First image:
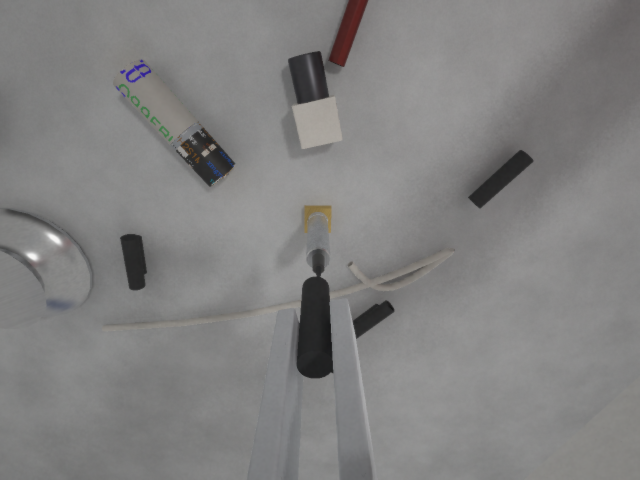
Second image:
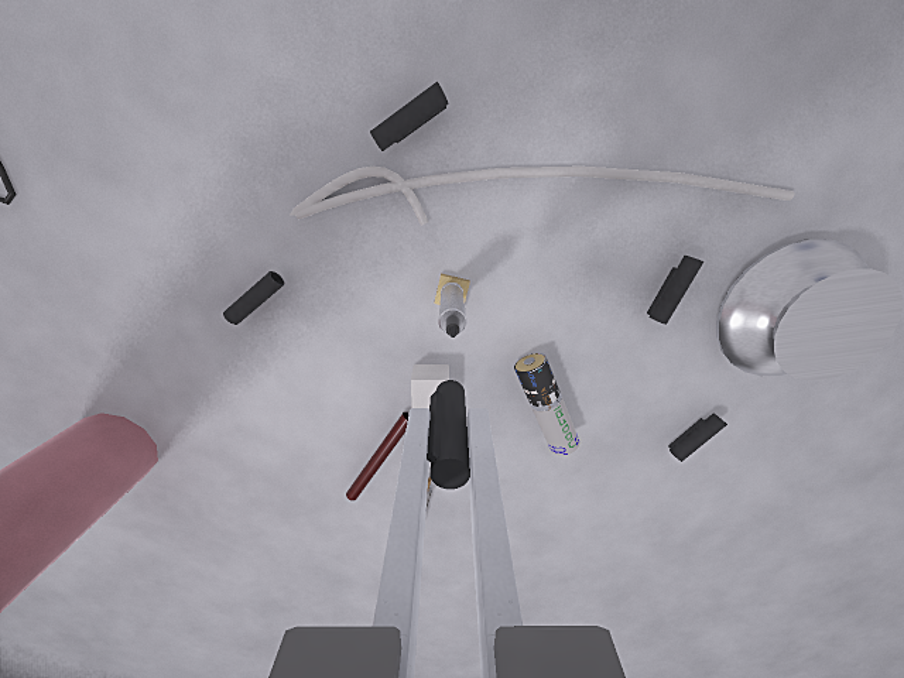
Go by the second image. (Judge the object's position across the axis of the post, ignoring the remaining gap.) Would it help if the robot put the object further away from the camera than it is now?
No
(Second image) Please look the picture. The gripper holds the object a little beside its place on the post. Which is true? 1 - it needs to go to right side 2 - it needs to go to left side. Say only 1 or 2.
1
